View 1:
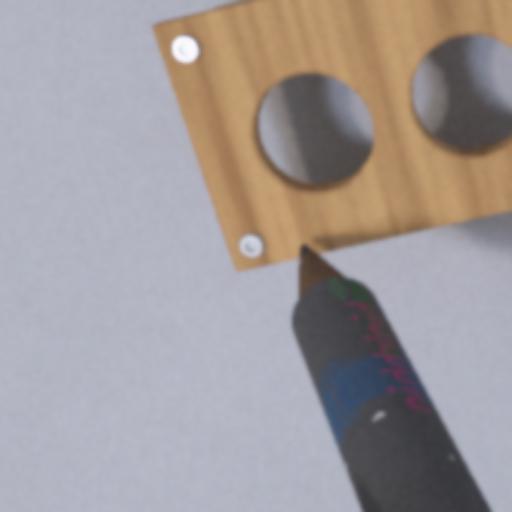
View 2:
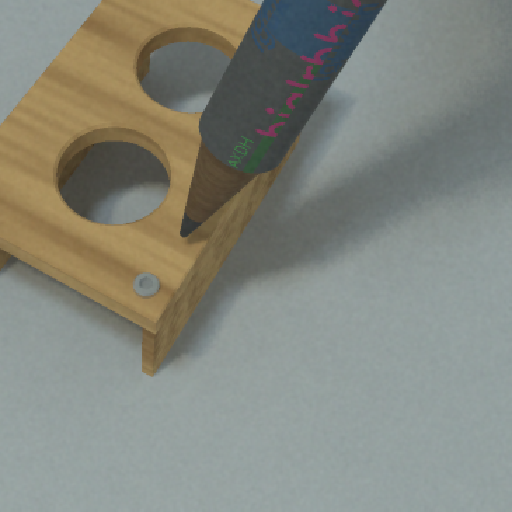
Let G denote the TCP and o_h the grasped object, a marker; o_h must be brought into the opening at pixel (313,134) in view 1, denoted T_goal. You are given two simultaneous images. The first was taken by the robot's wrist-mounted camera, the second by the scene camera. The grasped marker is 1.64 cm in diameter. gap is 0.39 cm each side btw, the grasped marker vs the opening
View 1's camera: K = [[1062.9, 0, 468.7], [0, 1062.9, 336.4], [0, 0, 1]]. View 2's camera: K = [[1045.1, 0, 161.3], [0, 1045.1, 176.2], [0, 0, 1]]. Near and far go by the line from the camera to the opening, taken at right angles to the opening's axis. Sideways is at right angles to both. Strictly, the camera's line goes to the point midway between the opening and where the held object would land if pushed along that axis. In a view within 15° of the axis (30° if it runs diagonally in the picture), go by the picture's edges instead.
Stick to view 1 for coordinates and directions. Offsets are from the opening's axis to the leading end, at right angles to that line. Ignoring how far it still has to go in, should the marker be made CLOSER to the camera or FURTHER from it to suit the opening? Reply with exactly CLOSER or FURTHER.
CLOSER
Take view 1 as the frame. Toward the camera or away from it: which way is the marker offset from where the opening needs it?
Away
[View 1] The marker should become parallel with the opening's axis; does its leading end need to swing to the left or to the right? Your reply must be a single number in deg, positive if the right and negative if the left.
20
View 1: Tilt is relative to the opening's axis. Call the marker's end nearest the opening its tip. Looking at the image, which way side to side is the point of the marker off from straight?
Left
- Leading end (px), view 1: (303, 247)
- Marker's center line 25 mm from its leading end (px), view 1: (329, 304)
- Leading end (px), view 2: (183, 234)
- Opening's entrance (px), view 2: (113, 172)
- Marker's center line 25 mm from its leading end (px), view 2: (231, 154)
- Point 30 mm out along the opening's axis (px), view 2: (111, 88)
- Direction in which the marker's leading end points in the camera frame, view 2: [-0.33, 0.61, 0.72]
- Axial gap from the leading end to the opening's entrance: 5 mm
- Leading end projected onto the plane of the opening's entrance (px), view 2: (182, 246)
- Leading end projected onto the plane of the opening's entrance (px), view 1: (307, 239)
